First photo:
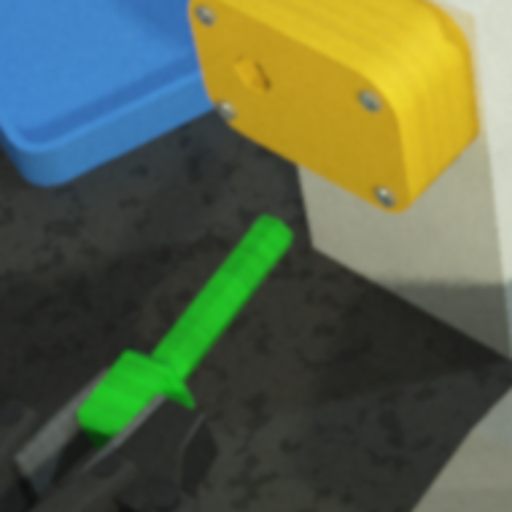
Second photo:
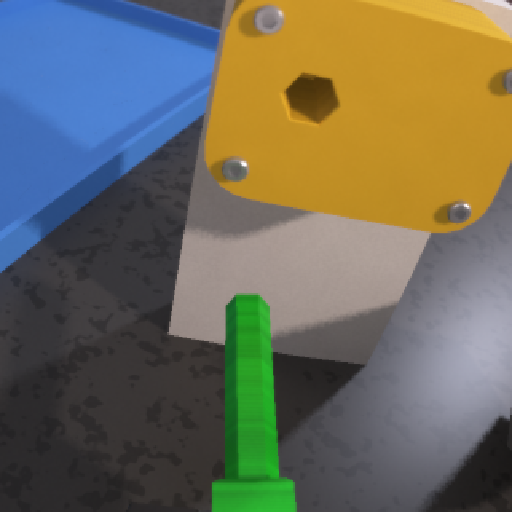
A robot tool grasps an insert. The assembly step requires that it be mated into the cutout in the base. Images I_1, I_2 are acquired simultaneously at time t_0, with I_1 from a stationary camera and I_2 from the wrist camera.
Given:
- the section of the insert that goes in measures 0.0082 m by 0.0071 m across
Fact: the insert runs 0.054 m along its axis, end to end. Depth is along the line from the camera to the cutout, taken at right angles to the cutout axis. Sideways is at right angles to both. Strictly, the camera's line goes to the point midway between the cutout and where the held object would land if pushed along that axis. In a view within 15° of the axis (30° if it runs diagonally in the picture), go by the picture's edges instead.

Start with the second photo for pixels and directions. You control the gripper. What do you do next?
Tilt the insert's rear end 4° to the left and 6° nearer to the camera, pivoting on its tip. Roll it 10° clockwise, as seen from its rear end. Move the insert 9.8 mm to the right and 41.7 mm nearer to the camera. Then guide it straight in.
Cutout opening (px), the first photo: (252, 75)
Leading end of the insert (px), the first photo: (277, 228)
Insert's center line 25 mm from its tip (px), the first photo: (201, 326)
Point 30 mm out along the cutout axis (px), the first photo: (139, 179)
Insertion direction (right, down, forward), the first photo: [0.60, -0.56, 0.56]
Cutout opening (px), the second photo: (310, 100)
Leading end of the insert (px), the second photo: (247, 305)
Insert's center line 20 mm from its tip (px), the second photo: (249, 396)
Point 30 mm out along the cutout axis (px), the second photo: (322, 219)
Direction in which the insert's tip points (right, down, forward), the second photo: [-0.05, -0.59, 0.80]
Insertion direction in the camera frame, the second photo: [0.01, -0.50, 0.86]
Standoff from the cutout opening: 0.6 mm
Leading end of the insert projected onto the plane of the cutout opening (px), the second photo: (247, 302)
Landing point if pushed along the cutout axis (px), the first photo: (279, 226)
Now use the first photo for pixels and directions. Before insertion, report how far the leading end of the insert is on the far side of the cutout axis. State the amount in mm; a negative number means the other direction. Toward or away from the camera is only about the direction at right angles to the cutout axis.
35.5
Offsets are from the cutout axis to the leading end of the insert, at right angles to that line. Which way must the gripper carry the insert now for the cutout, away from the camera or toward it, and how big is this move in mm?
Toward the camera, 35.5 mm.
